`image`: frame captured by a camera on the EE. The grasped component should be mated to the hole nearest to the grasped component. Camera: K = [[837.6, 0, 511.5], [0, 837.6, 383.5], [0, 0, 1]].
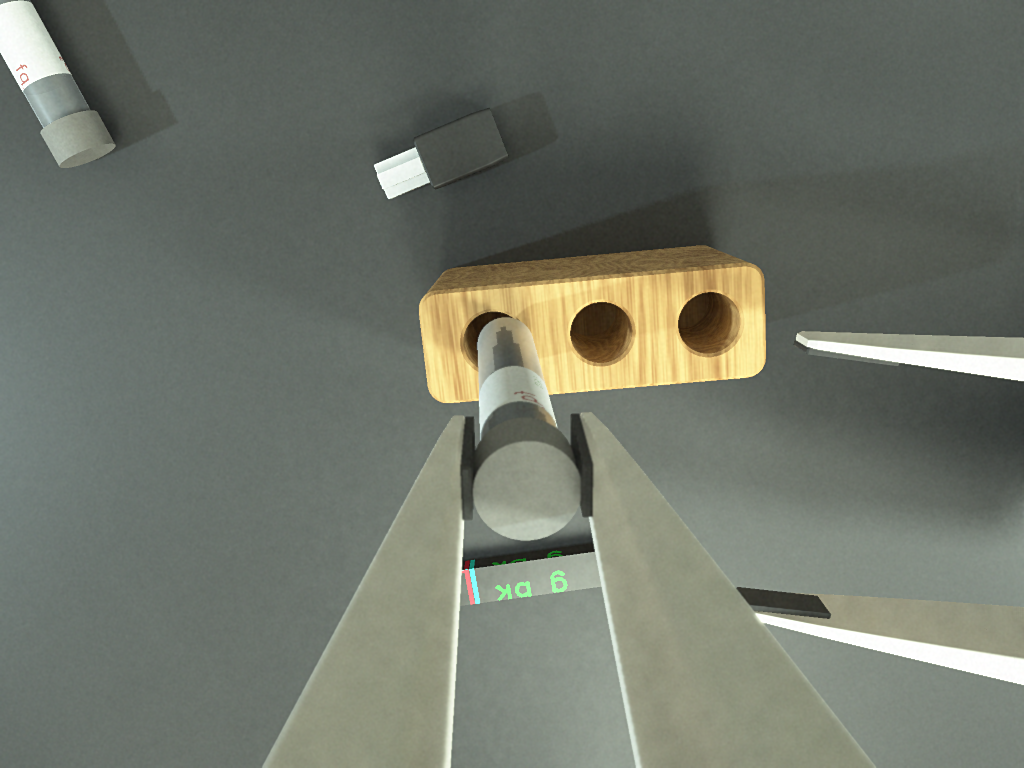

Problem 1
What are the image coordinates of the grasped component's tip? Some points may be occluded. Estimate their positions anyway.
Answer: (505, 343)
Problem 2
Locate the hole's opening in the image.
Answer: (494, 342)
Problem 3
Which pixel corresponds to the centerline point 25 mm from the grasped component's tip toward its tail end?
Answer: (509, 370)
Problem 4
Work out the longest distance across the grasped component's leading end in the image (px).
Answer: 50 px
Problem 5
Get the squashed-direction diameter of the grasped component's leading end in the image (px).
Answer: 48 px
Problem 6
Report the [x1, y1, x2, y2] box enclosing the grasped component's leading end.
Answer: [480, 319, 530, 367]
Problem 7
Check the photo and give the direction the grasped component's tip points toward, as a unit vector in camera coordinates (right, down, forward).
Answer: [-0.05, -0.31, 0.95]
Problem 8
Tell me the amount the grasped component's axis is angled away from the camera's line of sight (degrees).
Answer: 16 degrees
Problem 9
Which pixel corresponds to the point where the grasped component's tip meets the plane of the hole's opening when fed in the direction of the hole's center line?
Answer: (505, 340)
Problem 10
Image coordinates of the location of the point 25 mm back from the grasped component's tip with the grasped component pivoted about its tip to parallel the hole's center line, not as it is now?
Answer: (503, 363)
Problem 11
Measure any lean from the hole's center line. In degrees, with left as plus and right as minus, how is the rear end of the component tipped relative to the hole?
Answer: -3°
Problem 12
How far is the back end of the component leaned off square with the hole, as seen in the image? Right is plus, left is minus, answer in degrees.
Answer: 3°
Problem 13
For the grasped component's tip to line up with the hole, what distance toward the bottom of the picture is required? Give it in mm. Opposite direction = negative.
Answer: 0.7
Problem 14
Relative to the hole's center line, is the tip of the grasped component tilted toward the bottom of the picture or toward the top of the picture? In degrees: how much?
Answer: Up, 4 degrees
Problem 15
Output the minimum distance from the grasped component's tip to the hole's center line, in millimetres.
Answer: 3.4 mm
